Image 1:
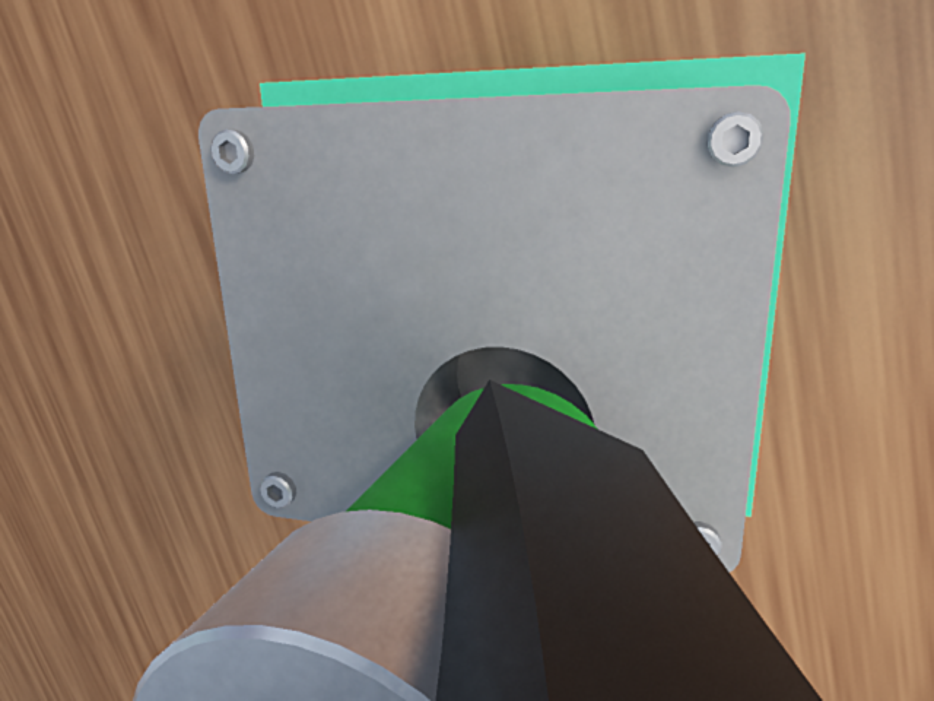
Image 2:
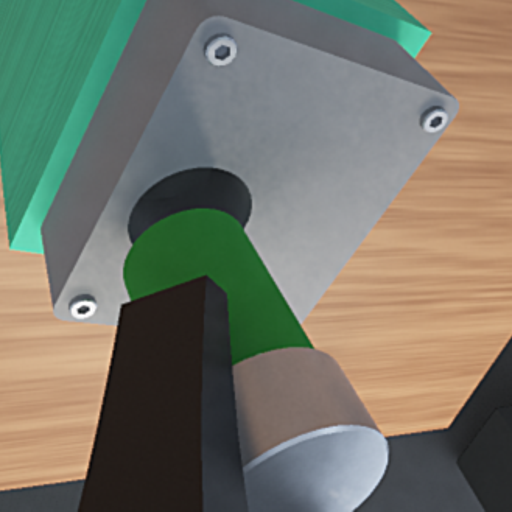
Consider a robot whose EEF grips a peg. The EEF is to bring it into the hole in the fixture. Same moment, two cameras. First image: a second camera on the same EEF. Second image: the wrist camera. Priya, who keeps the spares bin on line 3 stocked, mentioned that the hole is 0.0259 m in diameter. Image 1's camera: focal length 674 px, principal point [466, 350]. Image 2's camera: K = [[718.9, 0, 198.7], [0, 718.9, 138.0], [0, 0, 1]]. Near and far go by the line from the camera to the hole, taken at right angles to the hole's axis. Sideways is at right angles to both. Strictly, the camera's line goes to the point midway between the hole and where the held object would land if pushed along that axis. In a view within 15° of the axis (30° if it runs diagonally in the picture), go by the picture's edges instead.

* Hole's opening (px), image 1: [502, 435]
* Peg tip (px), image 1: [518, 477]
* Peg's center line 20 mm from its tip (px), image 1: [467, 566]
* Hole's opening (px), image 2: [191, 218]
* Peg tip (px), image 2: [186, 260]
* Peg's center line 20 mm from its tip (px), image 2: [223, 338]
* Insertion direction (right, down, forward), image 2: [-0.28, -0.58, 0.77]
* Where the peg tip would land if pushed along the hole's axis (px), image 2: [175, 231]
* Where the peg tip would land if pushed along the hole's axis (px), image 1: [530, 449]
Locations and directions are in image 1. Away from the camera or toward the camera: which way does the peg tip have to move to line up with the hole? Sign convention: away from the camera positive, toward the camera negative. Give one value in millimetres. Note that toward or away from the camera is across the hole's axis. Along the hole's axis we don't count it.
-0.1
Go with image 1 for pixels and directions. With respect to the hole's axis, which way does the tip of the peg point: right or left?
Right
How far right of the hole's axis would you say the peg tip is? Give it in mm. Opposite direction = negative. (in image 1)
4.3
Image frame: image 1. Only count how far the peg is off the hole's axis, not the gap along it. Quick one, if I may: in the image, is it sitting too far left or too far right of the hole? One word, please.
right
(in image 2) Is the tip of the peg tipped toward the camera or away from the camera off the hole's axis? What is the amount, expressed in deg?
1° away
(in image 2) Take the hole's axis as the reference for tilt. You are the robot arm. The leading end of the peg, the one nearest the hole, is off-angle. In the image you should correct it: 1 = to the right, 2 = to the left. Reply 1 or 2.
1
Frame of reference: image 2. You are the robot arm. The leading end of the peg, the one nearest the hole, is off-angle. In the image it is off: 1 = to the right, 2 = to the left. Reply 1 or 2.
2
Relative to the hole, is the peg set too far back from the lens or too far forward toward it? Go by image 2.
Too far back from the lens, 1.8 mm.
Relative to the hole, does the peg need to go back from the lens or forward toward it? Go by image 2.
Forward toward the lens, 1.8 mm.
